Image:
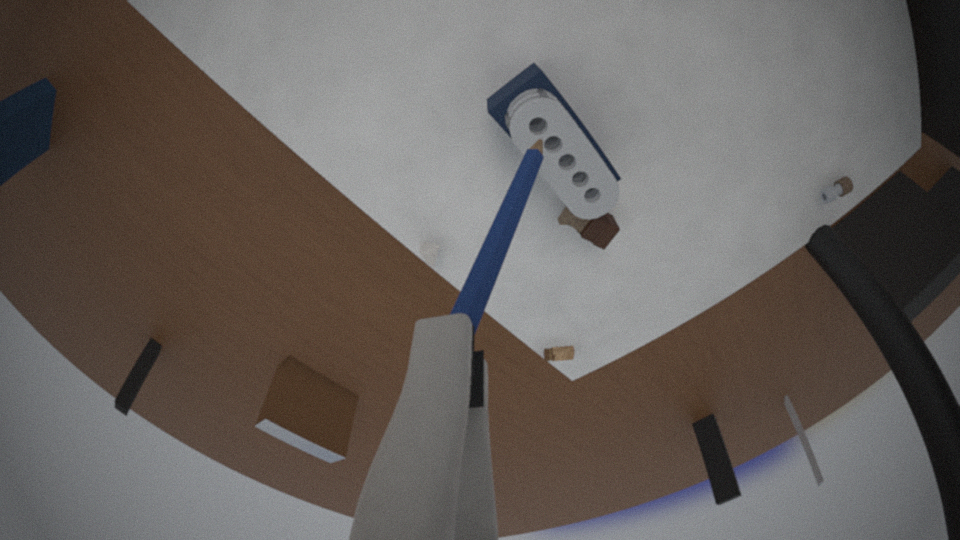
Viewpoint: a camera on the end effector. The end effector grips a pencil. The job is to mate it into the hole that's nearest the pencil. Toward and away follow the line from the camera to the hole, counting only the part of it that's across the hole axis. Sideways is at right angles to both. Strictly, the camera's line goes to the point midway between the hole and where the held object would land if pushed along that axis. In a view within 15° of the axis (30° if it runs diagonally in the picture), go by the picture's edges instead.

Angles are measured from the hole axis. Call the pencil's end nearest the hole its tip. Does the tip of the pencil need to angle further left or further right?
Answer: Further left
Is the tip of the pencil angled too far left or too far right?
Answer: Too far right
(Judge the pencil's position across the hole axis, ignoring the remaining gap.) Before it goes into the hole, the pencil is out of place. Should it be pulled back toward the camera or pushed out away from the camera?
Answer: Pulled back
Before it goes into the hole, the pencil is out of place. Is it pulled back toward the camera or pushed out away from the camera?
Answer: Pushed out
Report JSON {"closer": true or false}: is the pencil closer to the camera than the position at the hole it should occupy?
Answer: {"closer": false}
